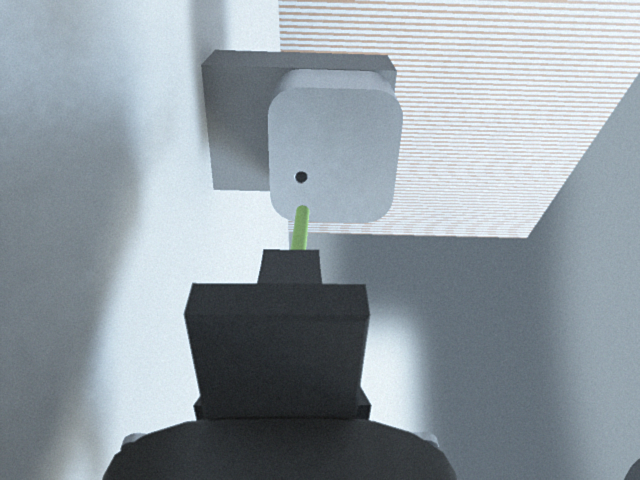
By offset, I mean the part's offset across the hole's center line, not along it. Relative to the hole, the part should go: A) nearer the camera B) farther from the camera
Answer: B
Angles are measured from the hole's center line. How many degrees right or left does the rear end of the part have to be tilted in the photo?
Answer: 2° right.
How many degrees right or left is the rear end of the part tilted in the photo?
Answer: 2° left.
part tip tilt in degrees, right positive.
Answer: 2
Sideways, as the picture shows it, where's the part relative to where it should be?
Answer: Too far right
